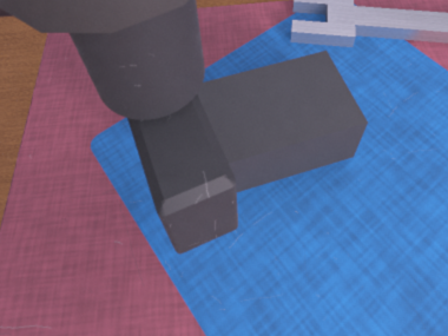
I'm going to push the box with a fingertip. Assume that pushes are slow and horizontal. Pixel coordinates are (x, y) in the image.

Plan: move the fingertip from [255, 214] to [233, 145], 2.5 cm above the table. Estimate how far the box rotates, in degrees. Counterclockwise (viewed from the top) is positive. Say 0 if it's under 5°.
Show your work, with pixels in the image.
In the image, it goes mostly up.
The center of mass is at [272, 122].
The push's line passes left of the center of mass.
Pushing up, left of the center of mass, turns it clockwise.
Answer: -28
